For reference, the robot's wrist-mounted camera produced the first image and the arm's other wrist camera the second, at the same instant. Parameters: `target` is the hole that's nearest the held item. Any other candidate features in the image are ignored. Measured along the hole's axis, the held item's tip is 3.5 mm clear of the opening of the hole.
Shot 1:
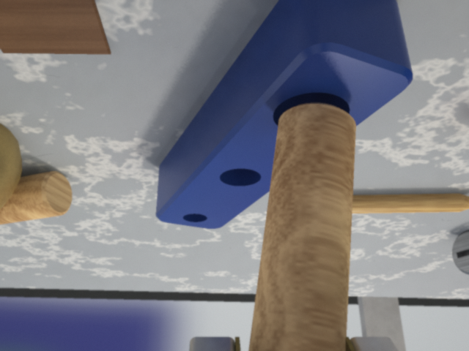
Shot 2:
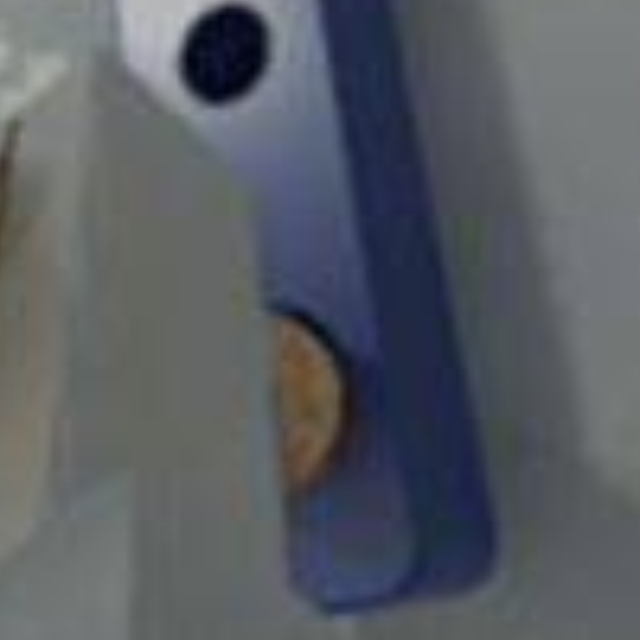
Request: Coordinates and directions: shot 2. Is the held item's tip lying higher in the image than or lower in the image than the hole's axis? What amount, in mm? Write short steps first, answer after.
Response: Tip at [259, 407], hole at [274, 393]
Gap along the axis ≈ 3.5 mm
Pushed straight in, it lands at [272, 408]
Its miss has a component of 15.5 px down in the image
Scale that way ≈ 7.98 px/mm
Offset = 15.5 / 7.98 = 1.9 mm
So: 1.9 mm lower
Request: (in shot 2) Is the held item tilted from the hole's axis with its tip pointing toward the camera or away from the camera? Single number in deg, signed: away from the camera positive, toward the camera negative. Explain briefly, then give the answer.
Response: Tip at [259, 407]
10 mm back along its center line: [231, 395]
If it were straight, that would be at [221, 403]
The difference has a component of 8.7 px toward the camera
At about 7.16 px/mm, that's 8.7 / 7.16 = 1.2 mm
Its back end leans asin(1.2 / 10) = 7° that way, so its tip points away from the camera
So: 7
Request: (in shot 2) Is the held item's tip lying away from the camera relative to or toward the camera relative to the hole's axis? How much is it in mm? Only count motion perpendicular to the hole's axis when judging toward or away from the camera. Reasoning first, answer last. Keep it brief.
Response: Shot 2: tip at [259, 407], hole at [274, 393]
Shot 1: tip at [317, 122], hole at [311, 114]
Let g be the gap along the axis, d the offset away from shot 2's camera, and s the offset downward in shot 2
s ≈ 1.9 mm
In shot 2 it looks 1.6 mm out along the axis: 0.47 g + 0.88 d - 0.01 s = 1.6
In shot 1 it looks 2.3 mm out along the axis: 0.84 g + 0.43 d - 0.32 s = 2.3
Solving: g = 3.5 mm, d = 0.0 mm
So: 0.0 mm
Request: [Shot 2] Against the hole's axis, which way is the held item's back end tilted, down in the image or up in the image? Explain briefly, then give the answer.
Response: Tip at [259, 407]
10 mm back along its center line: [231, 395]
If it were straight, that would be at [221, 403]
The difference has a component of 8.7 px up in the image
At about 8.5 px/mm, that's 8.7 / 8.5 = 1.0 mm
Its back end leans asin(1.0 / 10) = 6° that way, so its tip points down in the image
So: Up
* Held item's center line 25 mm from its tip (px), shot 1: [310, 200]
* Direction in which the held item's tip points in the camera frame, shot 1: [0.15, -0.89, 0.43]
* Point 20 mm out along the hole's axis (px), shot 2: [195, 383]
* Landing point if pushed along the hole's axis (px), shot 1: [316, 112]
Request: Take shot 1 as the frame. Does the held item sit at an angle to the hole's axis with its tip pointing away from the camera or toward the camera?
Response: Away
